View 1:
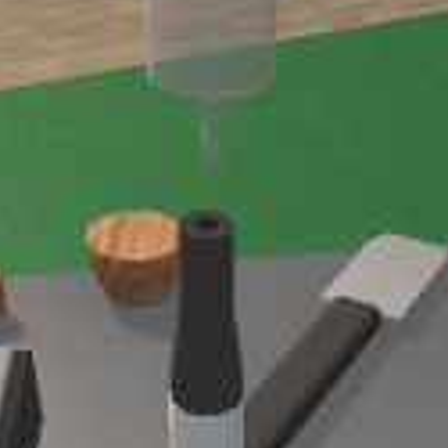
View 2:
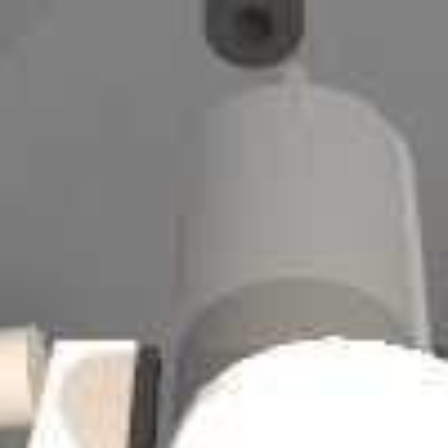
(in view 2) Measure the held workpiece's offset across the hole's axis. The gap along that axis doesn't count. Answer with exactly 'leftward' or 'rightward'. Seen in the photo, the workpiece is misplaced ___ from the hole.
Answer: rightward
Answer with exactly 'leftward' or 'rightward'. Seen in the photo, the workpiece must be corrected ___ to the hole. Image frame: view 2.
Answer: leftward
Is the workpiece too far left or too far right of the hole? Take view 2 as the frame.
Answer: right
